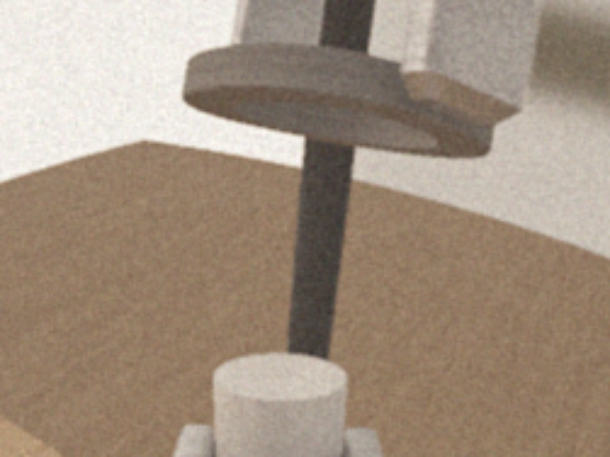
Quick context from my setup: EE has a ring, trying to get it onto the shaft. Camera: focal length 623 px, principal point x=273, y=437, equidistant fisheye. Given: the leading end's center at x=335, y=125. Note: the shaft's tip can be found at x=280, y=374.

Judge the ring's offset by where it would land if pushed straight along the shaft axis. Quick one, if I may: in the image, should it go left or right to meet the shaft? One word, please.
left
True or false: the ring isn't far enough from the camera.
False
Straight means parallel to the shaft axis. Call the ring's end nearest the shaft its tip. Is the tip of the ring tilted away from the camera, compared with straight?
No
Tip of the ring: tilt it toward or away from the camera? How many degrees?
Away, 5°
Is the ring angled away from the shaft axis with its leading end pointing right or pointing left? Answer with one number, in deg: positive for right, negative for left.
-8
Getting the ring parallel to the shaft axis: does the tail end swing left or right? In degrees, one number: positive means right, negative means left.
-8
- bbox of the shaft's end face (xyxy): [213, 354, 346, 400]
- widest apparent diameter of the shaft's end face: 133 px
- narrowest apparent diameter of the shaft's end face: 46 px
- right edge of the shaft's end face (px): x=346, y=377
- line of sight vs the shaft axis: 70 degrees
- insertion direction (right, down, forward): [-0.01, 0.90, 0.44]
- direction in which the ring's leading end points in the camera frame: [-0.16, 0.92, 0.35]
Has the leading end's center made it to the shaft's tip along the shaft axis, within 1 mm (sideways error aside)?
no
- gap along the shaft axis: 32 mm
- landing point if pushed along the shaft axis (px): x=326, y=366
